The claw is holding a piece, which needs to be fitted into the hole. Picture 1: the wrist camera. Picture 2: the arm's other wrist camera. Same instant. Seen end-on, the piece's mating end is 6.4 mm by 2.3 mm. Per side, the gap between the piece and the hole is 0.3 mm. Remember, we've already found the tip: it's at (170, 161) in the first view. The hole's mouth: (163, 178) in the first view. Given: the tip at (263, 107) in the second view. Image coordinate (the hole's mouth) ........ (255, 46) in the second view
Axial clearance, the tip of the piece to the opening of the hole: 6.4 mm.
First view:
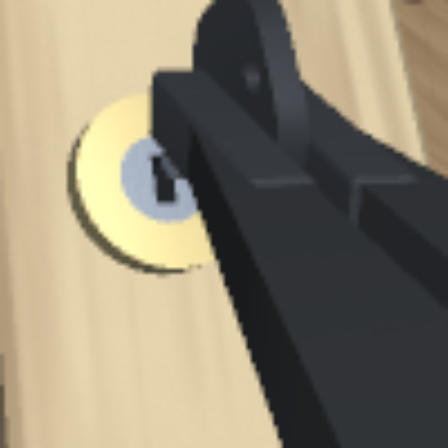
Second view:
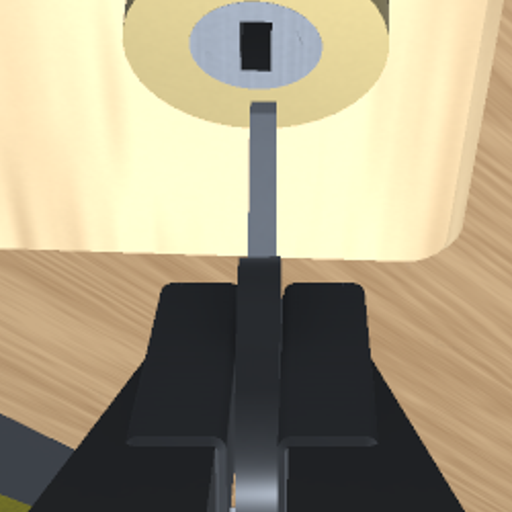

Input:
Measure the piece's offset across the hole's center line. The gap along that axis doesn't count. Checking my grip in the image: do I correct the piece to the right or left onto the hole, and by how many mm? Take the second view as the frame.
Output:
Left, 1.0 mm
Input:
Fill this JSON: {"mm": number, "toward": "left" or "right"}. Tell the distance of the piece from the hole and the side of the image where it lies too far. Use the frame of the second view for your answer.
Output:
{"mm": 1.0, "toward": "right"}
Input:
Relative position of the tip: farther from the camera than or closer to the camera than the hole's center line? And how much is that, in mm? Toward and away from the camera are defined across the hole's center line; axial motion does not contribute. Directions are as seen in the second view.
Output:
1.0 mm farther
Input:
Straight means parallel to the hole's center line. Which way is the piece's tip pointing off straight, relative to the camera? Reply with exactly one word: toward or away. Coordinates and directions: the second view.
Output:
toward
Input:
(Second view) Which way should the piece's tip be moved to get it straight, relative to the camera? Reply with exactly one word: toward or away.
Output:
away
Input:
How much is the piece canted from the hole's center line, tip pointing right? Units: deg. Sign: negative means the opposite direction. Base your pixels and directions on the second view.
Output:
-1.6
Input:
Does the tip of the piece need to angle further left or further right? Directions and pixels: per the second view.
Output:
Further right
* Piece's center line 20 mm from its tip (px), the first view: (215, 120)
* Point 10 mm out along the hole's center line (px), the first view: (186, 163)
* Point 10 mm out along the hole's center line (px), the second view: (251, 131)
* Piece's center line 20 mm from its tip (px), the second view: (262, 296)
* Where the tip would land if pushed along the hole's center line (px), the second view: (266, 54)
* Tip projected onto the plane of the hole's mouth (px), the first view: (155, 171)
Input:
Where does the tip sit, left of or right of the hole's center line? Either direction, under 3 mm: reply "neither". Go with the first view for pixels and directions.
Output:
neither
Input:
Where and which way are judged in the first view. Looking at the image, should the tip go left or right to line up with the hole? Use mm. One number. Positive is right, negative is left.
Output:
1.0
